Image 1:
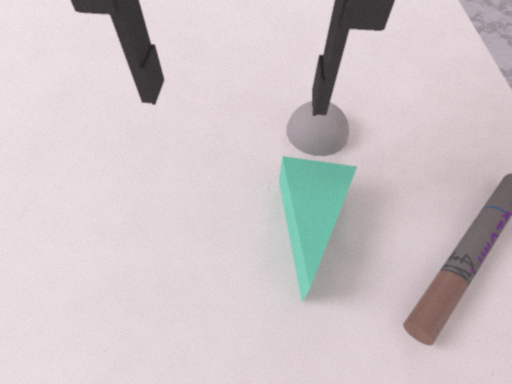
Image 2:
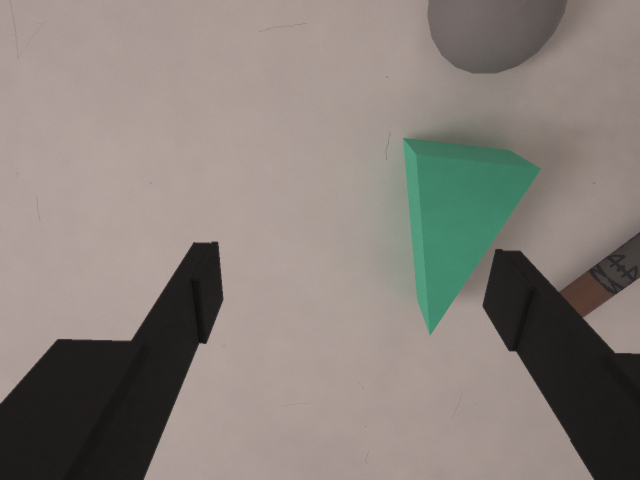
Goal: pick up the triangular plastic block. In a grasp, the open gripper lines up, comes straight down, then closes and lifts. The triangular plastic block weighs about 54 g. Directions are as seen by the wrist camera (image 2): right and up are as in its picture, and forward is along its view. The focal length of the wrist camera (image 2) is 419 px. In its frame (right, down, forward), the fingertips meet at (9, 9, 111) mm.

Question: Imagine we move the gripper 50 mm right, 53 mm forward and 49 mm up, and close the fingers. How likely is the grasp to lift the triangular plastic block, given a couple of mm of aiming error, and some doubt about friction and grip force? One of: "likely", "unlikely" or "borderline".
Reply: borderline

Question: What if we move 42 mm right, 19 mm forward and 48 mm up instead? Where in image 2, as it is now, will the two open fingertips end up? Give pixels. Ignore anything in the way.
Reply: (370, 112) and (598, 119)
